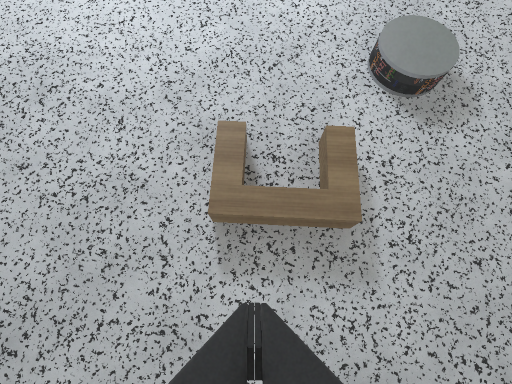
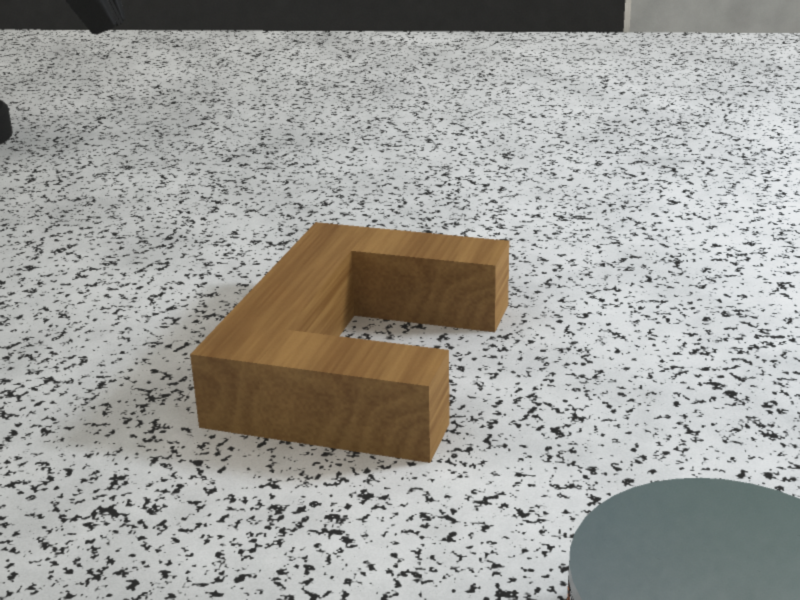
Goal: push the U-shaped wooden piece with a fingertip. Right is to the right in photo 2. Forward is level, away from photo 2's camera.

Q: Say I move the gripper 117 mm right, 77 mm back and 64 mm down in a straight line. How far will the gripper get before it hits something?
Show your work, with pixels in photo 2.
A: Path of the gripper's tip: (110, 28) to (392, 236)
Height above the table: 131 mm to 67 mm
Nothing is in the way.
Answer: All the way
